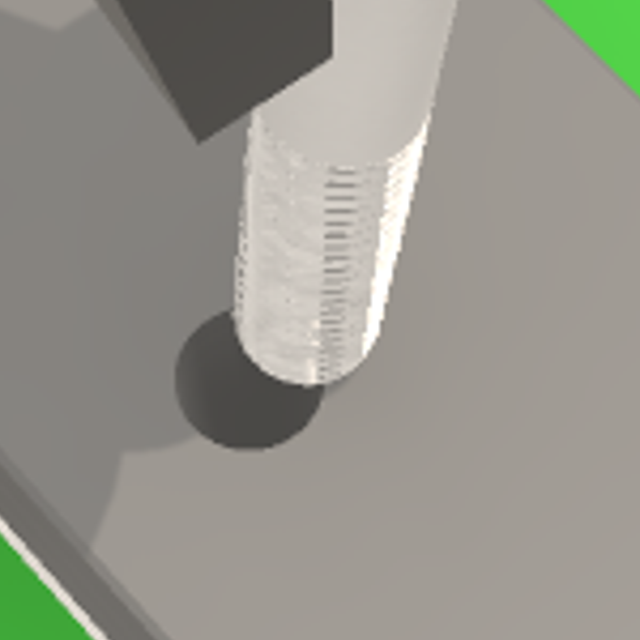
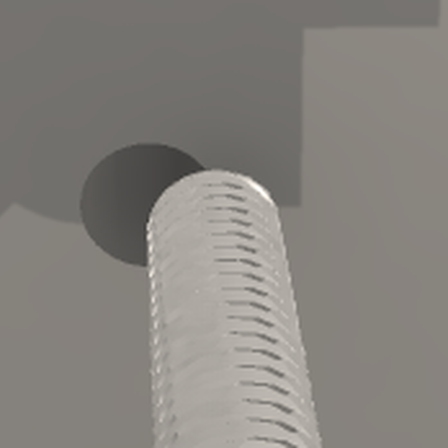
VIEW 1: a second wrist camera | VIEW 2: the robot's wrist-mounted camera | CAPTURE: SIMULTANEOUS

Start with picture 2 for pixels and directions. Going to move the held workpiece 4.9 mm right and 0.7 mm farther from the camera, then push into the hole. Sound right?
Not yet. That move goes the wrong way. Tilt the held workpiece's rear end 5 degrees left, pivoting on its tip. Move the held workpiece 4.9 mm left and 0.7 mm farther from the camera. Then push it straight in.
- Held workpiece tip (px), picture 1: (306, 320)
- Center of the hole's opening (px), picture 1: (249, 378)
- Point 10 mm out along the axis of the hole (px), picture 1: (242, 326)
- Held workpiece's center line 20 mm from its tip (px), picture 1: (327, 188)
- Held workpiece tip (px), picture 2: (212, 225)
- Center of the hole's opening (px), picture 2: (149, 205)
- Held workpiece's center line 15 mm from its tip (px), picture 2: (226, 351)
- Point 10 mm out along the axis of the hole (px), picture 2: (140, 279)
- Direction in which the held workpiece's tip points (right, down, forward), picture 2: [-0.14, -0.30, 0.94]
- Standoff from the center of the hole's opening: 3.4 mm
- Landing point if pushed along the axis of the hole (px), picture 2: (214, 202)
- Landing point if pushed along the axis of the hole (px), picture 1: (307, 338)
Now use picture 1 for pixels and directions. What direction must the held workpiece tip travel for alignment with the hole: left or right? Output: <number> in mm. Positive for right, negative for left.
-4.2
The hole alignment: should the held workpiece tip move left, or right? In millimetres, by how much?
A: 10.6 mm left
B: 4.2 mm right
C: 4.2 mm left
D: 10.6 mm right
C
